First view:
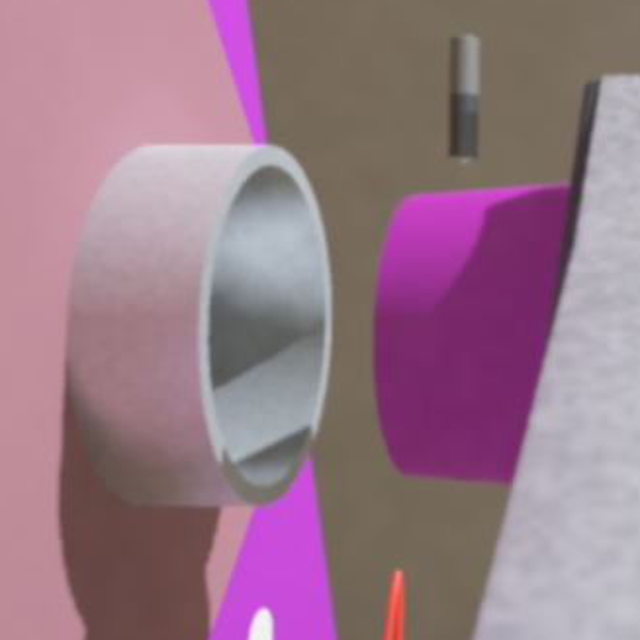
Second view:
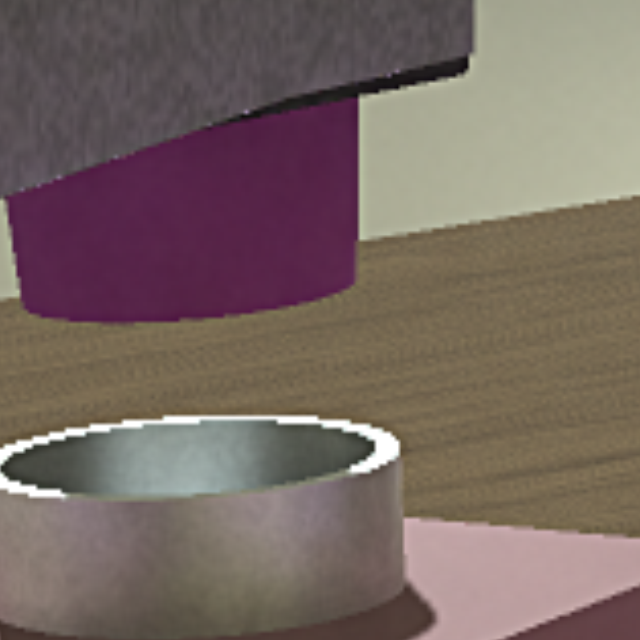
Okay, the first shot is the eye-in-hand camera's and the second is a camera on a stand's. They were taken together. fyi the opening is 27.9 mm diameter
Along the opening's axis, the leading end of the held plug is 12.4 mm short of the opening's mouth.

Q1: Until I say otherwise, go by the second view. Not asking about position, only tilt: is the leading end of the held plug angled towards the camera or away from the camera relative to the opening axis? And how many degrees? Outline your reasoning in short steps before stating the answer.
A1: Leading end at (189, 291)
10 mm back along its center line: (178, 154)
If it were straight, that would be at (181, 154)
The difference has a component of 0.1 px towards the camera
At about 1.94 px/mm, that's 0.1 / 1.94 = 0.1 mm
Its back end leans asin(0.1 / 10) = 1° that way, so its leading end points away from the camera
Answer: 1° away

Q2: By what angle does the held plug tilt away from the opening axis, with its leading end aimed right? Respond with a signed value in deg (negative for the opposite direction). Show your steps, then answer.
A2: Leading end at (189, 291)
10 mm back along its center line: (178, 154)
If it were straight, that would be at (181, 154)
The difference has a component of 3.2 px left
At about 13.85 px/mm, that's 3.2 / 13.85 = 0.2 mm
Its back end leans asin(0.2 / 10) = 1° that way, so its leading end points right
Answer: 1

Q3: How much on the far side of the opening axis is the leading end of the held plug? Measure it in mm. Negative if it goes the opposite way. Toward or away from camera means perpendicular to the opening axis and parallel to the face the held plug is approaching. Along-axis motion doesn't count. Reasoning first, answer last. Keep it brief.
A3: The second view: leading end at (189, 291), opening at (187, 456)
The first view: leading end at (416, 334), opening at (273, 324)
Let g be the gap along the axis, d the offset away from the second view's camera, and s the offset to the right in the second view
s ≈ 0.8 mm
In the second view it looks 12.0 mm out along the axis: 0.98 g + 0.19 d = 12.0
In the first view it looks 0.9 mm across the axis (down is positive): -0.99 d + 0.14 s = 0.9
Solving: g = 12.4 mm, d = -0.8 mm
Answer: -0.8
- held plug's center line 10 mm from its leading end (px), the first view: (528, 335)
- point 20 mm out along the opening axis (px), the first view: (501, 325)
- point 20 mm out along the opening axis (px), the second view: (172, 185)
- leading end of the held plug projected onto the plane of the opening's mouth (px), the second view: (197, 458)
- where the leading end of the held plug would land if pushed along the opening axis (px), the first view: (276, 334)

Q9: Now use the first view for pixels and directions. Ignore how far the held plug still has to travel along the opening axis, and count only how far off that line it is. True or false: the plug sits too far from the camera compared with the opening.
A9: True
